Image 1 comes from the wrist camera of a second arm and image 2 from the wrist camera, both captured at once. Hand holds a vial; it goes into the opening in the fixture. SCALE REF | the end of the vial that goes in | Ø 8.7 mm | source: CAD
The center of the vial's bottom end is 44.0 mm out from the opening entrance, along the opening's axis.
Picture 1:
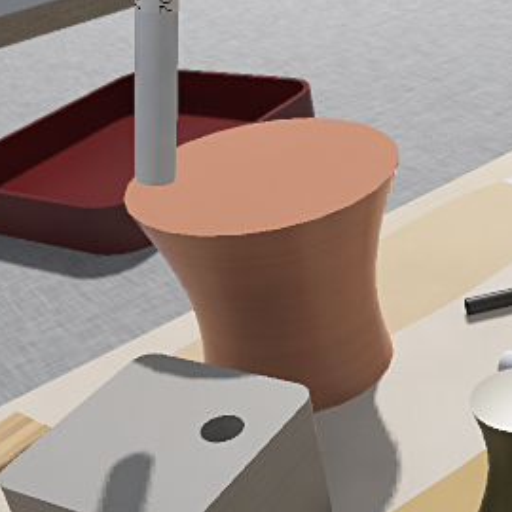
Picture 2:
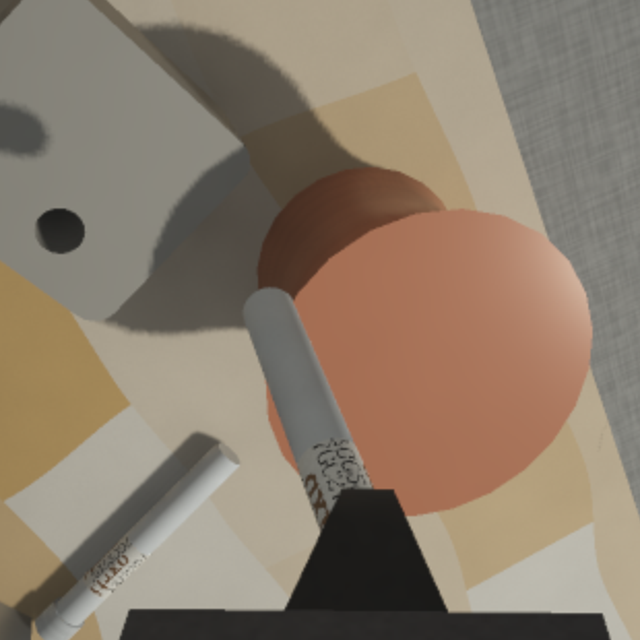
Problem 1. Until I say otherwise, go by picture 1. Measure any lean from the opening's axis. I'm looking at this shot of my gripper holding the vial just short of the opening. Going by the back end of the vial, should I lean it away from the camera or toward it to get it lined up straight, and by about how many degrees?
Toward the camera, 4°
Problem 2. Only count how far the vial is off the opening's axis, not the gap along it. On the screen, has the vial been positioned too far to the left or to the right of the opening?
It has been positioned too far to the left.
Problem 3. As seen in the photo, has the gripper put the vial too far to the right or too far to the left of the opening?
It has put it too far to the left.
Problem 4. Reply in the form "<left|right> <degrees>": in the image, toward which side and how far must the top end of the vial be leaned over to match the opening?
left 14
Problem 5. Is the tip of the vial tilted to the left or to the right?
The tip is tilted to the left.
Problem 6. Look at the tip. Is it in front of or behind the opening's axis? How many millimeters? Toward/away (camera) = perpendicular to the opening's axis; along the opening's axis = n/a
Behind, 34 mm
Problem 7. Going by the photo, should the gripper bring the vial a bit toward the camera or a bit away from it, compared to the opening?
A bit toward the camera, 34 mm.
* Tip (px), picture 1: (155, 180)
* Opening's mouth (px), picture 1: (222, 428)
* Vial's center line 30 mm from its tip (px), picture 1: (156, 37)
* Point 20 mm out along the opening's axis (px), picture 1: (202, 349)
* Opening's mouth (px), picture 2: (59, 231)
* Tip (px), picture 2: (266, 306)
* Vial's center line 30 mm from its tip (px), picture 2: (317, 432)
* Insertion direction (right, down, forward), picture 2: [-0.28, -0.41, 0.87]
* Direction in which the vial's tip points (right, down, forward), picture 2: [-0.32, -0.61, 0.72]
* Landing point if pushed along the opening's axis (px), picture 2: (229, 220)
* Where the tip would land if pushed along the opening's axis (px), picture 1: (198, 350)
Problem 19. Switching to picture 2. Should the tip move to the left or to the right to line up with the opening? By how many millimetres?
Left, 33 mm
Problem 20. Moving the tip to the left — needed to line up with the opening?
Yes
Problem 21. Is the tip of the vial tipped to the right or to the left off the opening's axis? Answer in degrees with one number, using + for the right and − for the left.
-2
